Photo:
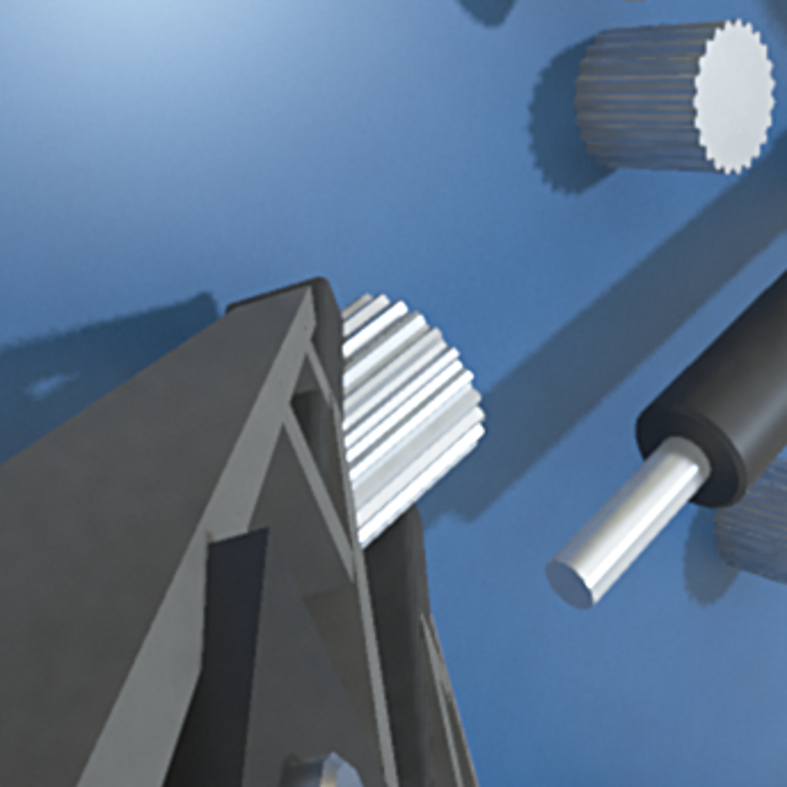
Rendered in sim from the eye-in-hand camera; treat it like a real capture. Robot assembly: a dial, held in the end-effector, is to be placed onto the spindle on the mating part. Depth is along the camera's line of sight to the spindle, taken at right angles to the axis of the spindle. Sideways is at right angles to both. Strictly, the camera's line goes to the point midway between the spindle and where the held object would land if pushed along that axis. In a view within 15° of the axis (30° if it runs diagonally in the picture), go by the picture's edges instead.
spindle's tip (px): [568, 585]
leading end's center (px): [412, 373]
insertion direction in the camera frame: [0.70, -0.44, 0.57]
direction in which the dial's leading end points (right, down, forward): [0.71, -0.48, 0.51]
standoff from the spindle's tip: 1 mm
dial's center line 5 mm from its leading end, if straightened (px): [376, 401]
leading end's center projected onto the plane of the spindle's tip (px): [421, 366]

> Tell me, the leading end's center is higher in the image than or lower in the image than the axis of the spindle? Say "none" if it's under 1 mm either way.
higher

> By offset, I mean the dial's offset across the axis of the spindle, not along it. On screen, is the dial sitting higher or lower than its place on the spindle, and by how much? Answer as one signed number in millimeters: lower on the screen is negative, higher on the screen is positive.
+24 mm
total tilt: 4°
